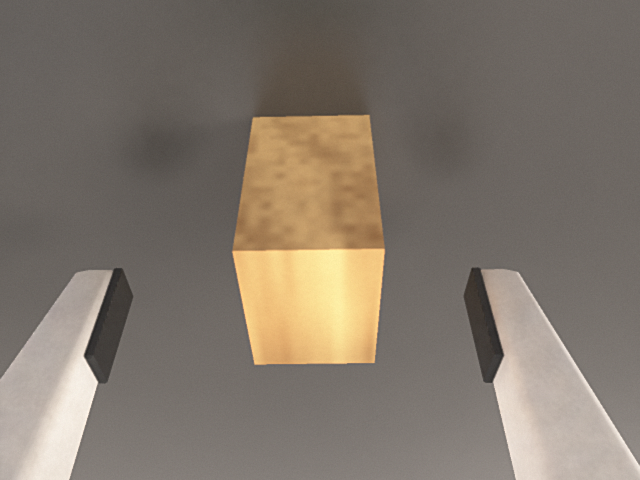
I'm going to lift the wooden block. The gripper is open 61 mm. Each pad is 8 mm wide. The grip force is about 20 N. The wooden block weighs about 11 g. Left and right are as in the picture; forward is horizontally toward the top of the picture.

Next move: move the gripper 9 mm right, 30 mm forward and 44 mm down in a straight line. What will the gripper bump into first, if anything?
The table
